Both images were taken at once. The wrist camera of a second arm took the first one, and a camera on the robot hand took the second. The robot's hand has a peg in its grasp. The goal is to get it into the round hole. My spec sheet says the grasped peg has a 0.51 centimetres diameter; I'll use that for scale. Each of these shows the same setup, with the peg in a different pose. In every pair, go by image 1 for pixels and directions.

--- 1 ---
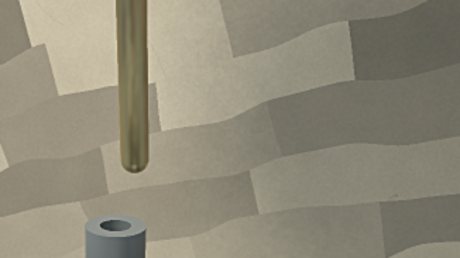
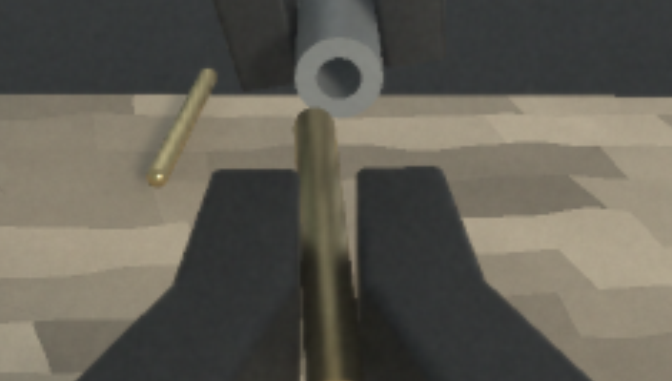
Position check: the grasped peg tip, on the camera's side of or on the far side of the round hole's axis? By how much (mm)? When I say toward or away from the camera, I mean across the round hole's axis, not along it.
0.6 mm to the far side
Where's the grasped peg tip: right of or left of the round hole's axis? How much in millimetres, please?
3.4 mm right
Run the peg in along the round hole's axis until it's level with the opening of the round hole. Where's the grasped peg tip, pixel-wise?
(133, 224)

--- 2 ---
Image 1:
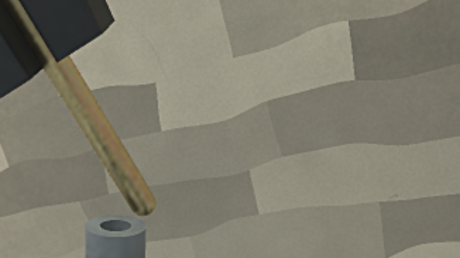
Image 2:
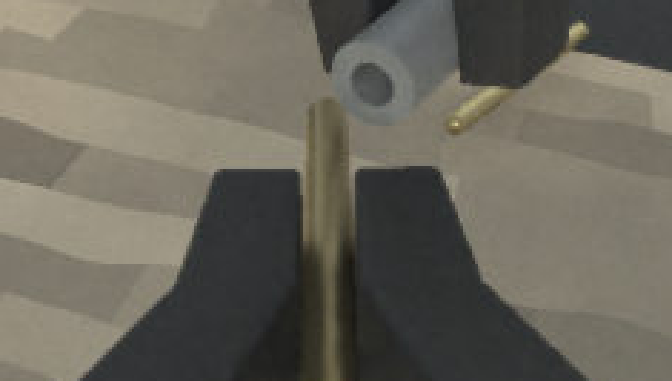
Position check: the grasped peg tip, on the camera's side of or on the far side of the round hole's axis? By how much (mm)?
3.7 mm to the far side
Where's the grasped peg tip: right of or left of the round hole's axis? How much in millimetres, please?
6.4 mm right
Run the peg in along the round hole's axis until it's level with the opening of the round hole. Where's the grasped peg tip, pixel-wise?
(149, 219)

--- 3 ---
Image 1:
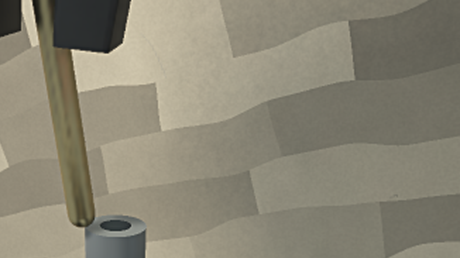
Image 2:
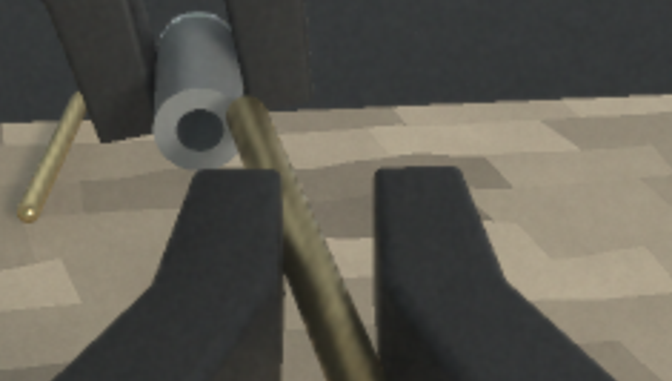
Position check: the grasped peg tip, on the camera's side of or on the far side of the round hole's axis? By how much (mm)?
2.0 mm to the camera's side
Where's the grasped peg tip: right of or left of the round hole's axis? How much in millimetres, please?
5.9 mm left
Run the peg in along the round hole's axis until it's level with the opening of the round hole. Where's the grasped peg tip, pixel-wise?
(83, 229)
